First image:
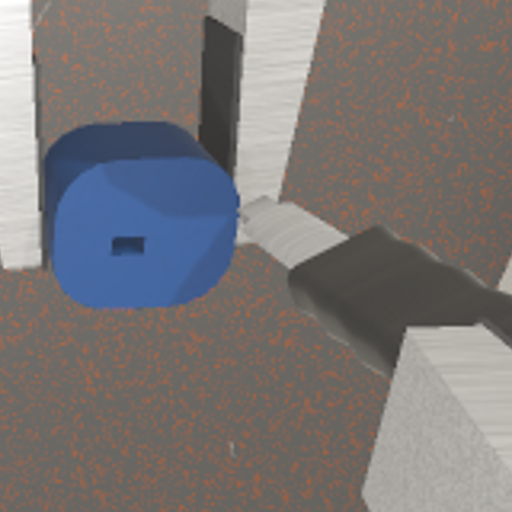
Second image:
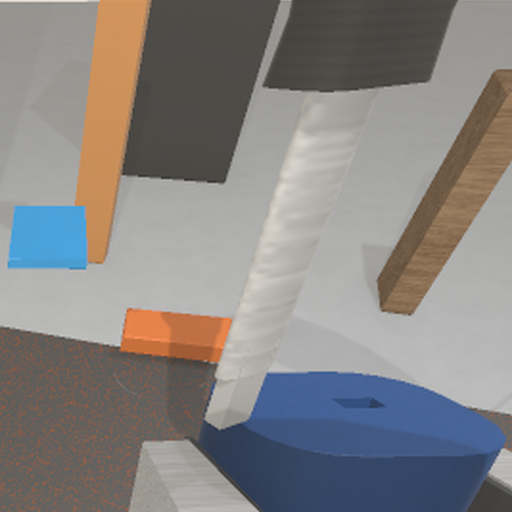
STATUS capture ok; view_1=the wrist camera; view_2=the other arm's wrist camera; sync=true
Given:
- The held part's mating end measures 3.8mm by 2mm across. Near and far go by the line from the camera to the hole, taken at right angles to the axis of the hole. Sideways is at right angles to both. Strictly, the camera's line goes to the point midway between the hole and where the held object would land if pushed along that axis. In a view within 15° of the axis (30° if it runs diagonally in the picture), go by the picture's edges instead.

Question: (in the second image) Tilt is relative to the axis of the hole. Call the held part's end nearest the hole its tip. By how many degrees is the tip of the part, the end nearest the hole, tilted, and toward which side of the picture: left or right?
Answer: 4° to the left

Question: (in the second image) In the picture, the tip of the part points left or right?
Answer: left

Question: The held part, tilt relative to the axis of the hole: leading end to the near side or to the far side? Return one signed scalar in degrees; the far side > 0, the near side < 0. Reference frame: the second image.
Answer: 6
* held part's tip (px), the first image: (252, 208)
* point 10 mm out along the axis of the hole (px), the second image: (397, 306)

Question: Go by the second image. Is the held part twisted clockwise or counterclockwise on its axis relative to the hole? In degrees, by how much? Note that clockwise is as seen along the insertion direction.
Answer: 26 degrees counterclockwise

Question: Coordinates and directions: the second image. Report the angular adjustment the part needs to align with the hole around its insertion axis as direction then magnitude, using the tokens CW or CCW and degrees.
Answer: CW 26
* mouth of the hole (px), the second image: (358, 402)
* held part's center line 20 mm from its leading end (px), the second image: (304, 199)
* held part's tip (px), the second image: (226, 420)
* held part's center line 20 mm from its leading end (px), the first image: (315, 250)
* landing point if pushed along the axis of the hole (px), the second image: (225, 423)
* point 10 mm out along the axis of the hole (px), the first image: (145, 278)

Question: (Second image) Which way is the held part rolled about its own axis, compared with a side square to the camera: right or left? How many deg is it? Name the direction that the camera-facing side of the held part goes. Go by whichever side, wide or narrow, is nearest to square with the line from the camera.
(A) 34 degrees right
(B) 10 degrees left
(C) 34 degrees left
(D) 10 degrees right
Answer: C

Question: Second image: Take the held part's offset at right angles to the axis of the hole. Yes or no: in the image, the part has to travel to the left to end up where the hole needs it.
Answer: No

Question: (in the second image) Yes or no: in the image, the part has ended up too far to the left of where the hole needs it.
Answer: Yes
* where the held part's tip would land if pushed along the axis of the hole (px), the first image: (251, 207)
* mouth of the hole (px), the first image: (128, 246)

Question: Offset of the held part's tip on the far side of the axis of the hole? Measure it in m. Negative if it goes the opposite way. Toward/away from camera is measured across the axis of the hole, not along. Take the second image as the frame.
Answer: -0.013

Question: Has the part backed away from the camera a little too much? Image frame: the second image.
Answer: No
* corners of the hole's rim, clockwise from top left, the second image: (330, 398), (372, 397), (388, 407), (344, 408)

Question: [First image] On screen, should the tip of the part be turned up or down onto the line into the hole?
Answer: up

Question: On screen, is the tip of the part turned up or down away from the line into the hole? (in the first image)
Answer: down
